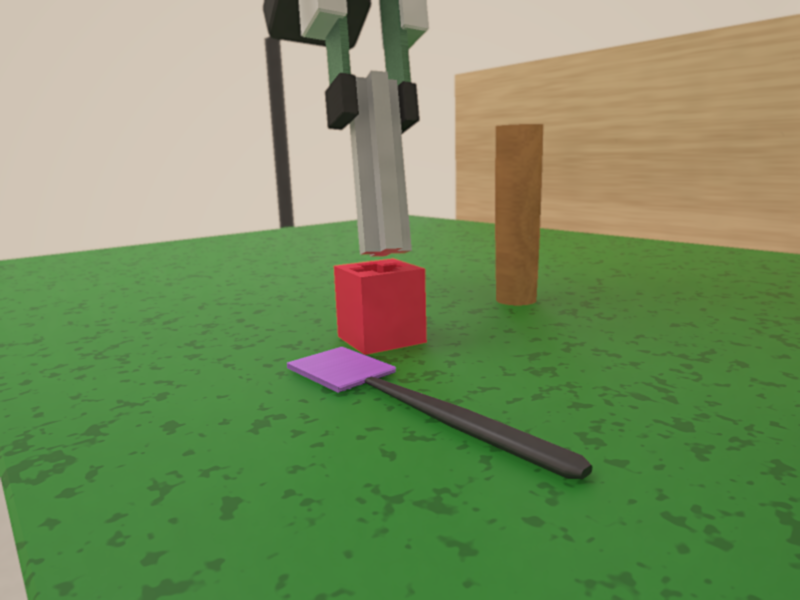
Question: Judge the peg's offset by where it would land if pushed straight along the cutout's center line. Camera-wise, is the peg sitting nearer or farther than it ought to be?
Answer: nearer
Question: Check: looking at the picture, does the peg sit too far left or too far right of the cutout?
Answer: Too far right
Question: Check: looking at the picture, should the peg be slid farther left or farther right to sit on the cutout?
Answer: Farther left
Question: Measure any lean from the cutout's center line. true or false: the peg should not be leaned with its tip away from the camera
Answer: false
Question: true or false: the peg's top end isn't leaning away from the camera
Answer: false
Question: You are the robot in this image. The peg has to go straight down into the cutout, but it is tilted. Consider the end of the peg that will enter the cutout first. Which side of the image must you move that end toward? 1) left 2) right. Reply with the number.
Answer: 1
